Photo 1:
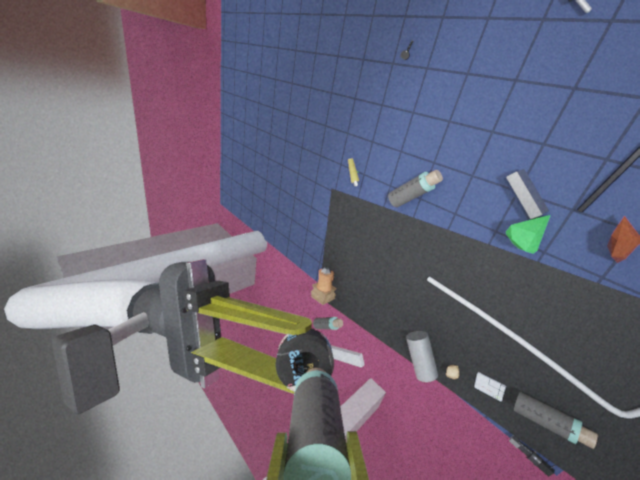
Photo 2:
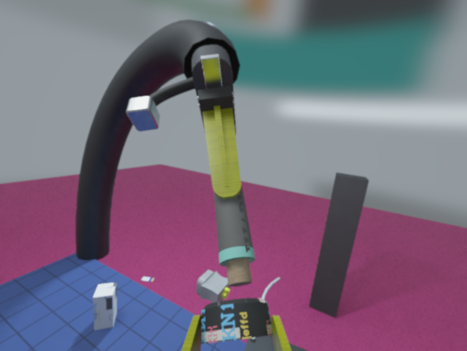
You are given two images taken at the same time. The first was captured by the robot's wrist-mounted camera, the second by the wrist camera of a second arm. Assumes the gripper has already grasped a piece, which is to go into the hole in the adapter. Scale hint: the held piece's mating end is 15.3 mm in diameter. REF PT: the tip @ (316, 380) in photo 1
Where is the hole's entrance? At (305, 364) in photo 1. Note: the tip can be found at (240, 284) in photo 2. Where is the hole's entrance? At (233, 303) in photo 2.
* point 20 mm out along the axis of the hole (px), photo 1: (305, 381)
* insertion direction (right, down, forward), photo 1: [-0.05, -0.02, 1.00]
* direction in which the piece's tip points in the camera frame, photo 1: [-0.02, 0.00, 1.00]
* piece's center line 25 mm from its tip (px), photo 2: (235, 244)
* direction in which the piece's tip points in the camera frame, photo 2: [0.12, 0.80, -0.58]
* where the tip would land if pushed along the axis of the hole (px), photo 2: (242, 303)
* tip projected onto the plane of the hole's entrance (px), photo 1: (315, 372)
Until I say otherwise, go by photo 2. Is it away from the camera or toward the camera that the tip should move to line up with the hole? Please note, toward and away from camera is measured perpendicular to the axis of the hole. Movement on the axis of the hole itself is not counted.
toward
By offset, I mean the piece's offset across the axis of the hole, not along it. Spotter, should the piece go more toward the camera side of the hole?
Yes
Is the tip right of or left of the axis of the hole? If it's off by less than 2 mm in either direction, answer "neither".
right
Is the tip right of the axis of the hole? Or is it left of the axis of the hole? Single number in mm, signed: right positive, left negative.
+4.9
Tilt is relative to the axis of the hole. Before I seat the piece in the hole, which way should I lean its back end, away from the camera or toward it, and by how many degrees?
Away from the camera, by 2 degrees.
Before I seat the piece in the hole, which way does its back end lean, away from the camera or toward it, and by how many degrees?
Toward the camera, by 2 degrees.
